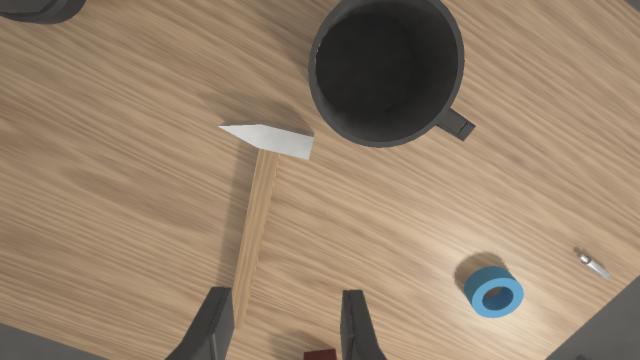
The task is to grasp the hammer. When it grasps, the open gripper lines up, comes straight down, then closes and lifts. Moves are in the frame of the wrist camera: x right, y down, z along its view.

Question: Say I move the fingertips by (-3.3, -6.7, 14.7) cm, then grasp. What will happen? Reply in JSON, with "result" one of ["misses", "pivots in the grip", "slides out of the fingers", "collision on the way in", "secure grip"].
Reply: {"result": "secure grip"}
